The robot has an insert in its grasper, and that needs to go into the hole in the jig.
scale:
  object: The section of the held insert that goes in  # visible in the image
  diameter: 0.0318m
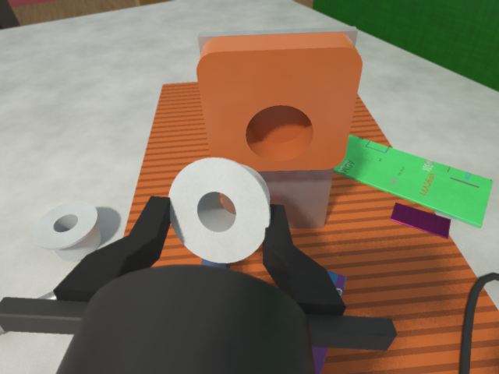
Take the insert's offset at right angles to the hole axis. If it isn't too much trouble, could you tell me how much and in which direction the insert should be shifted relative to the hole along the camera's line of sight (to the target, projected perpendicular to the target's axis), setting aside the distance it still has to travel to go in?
10.0 mm toward the camera
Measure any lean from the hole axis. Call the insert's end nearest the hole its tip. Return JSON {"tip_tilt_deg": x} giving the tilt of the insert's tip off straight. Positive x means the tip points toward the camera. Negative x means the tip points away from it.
{"tip_tilt_deg": -32}
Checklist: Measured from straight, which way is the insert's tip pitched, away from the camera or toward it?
The tip is pitched 32° away from the camera.
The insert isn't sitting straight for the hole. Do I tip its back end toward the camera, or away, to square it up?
Away
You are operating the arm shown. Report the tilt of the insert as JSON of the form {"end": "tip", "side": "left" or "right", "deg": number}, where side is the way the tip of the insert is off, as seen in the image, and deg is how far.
{"end": "tip", "side": "right", "deg": 15}
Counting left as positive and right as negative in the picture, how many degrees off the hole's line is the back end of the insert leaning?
15°
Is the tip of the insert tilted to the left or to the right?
The tip is tilted to the right.
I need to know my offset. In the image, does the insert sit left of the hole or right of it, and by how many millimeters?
Left of it, 21.1 mm
